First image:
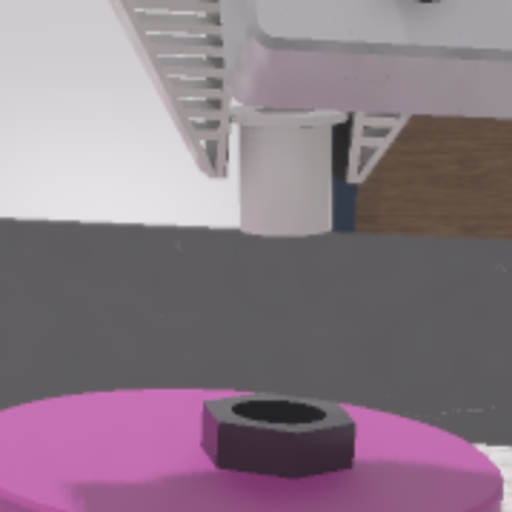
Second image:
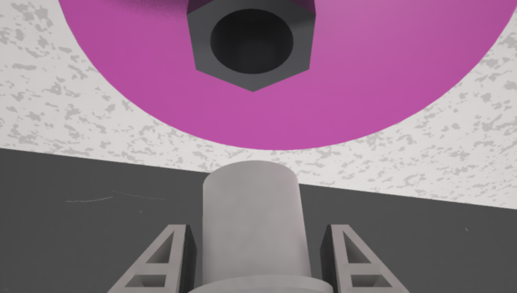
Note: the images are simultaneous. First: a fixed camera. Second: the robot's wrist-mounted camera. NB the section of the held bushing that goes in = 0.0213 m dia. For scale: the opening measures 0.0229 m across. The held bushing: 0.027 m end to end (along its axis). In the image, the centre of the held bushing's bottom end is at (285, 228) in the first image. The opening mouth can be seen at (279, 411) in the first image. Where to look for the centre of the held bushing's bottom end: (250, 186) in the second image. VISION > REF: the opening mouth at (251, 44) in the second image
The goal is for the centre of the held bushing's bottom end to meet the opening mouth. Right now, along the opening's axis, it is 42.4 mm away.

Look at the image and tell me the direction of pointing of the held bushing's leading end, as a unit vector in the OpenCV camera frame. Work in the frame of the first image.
[0.00, 0.93, 0.37]

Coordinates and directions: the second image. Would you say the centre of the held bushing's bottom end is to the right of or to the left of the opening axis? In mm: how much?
Right, 0.2 mm

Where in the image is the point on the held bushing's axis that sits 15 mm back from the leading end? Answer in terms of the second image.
(255, 250)

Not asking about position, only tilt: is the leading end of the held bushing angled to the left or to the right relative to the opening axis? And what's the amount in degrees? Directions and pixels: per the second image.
Left, 4 degrees

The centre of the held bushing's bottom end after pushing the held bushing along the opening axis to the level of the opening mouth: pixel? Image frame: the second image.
(252, 56)

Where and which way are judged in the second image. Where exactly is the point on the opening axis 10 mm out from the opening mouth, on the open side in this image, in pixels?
(251, 69)

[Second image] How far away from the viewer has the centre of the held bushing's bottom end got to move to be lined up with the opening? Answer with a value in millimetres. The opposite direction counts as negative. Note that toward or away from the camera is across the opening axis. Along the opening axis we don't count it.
-4.4

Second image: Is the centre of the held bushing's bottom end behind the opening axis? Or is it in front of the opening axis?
Behind

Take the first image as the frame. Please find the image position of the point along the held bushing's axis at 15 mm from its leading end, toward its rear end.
(285, 162)

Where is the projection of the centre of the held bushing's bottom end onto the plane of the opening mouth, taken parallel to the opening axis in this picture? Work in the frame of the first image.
(274, 407)

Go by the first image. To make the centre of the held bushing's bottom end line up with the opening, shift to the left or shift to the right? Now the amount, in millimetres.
Right, 1.1 mm

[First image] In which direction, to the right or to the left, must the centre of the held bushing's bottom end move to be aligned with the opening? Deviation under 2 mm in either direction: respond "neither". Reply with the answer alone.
neither
